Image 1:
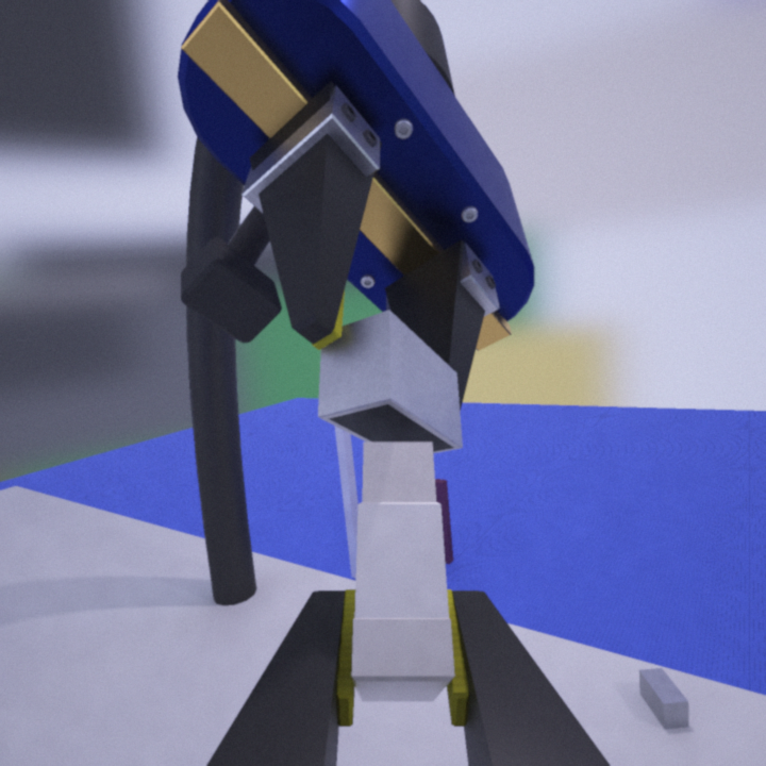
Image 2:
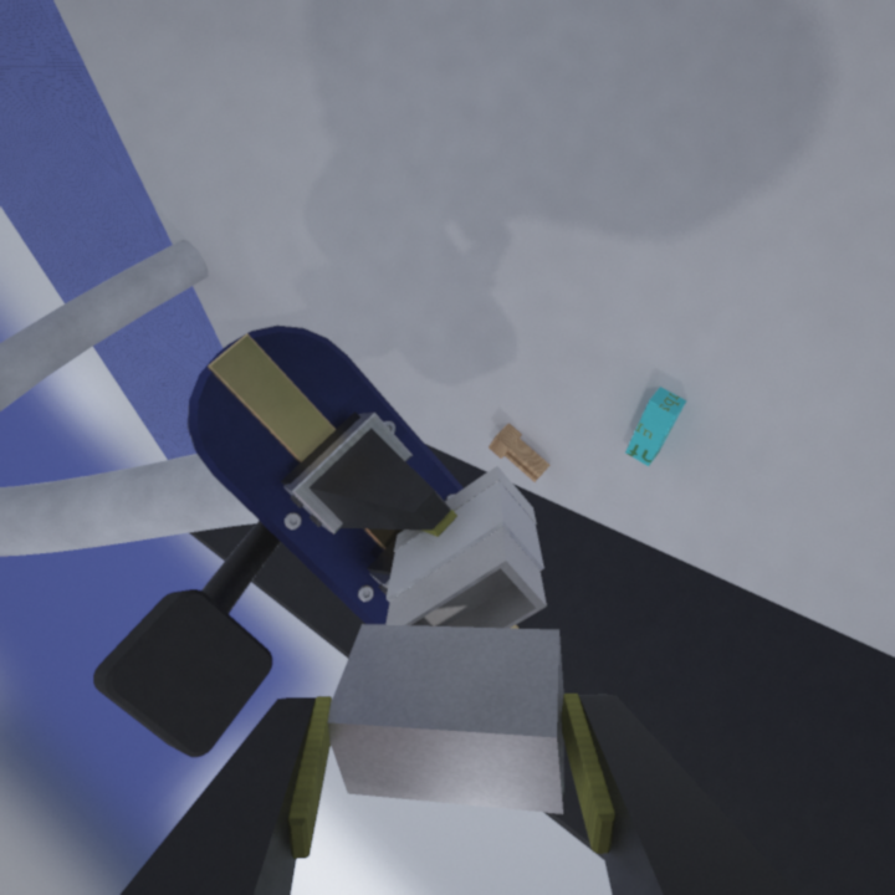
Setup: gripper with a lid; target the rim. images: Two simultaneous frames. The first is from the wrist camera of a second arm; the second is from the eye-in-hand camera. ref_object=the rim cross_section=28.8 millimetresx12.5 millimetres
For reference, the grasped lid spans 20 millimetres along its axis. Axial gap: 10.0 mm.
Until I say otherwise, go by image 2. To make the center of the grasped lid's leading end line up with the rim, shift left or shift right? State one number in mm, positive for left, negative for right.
0.1
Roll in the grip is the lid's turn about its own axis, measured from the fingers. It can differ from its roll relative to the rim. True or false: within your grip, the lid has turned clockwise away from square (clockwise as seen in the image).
False
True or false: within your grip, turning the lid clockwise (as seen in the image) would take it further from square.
False
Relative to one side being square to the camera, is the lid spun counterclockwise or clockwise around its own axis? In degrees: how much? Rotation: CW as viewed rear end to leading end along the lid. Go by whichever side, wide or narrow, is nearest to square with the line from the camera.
Counterclockwise, 15 degrees
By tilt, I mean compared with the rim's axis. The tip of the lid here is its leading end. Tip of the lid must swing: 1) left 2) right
1
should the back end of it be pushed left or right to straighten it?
right
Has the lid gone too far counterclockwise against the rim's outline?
No
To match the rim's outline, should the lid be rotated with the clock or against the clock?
against
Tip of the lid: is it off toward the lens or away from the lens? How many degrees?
Toward the lens, 6°
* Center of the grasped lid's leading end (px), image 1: (396, 434)
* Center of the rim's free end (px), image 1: (396, 477)
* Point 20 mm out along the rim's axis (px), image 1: (394, 396)
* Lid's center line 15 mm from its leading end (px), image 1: (394, 372)
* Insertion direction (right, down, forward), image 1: [0.00, 0.81, -0.59]
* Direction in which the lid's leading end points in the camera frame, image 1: [0.01, 0.90, -0.44]
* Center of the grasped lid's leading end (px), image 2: (463, 661)
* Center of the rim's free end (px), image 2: (463, 622)
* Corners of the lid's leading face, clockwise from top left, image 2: (362, 623), (559, 628), (564, 700), (380, 690)
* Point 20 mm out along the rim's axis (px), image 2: (462, 707)
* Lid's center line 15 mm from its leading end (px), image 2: (448, 740)
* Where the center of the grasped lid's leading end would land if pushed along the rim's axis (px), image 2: (464, 623)
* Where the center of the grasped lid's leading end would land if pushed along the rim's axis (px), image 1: (396, 477)
